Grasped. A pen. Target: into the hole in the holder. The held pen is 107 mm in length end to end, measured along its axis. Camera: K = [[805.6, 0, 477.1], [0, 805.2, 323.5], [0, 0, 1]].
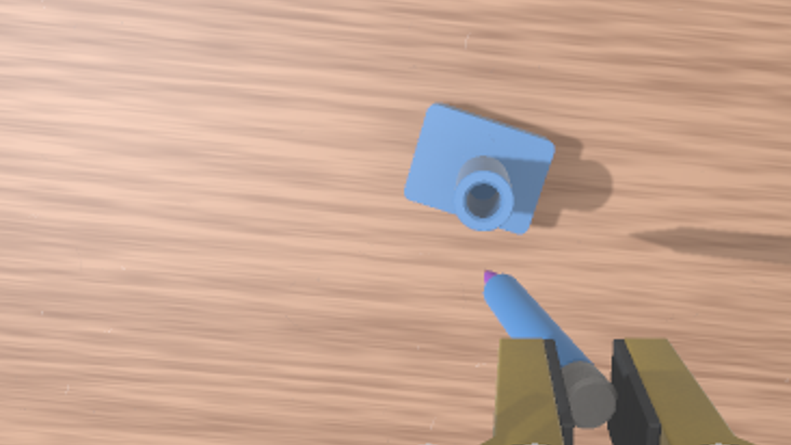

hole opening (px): (483, 201)
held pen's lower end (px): (485, 271)
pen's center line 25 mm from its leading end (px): (501, 291)
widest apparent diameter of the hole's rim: 34 px
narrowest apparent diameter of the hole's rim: 34 px
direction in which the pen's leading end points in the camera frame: [-0.18, -0.30, 0.94]

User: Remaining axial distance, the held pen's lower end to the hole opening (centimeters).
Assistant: Can't tell exactly when looking along the axis: about 1.60 to 4.50 cm. A look from the side would help.
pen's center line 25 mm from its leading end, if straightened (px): (486, 291)

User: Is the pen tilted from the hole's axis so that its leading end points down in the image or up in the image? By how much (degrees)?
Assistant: 0°

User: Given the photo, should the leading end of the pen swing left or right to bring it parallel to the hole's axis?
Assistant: right

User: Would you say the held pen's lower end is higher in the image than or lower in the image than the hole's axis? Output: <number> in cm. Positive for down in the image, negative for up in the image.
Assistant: 1.77

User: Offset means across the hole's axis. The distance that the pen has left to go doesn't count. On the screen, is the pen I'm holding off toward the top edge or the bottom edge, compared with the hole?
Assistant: bottom
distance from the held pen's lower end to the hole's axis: 1.77 cm
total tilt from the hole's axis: 11°
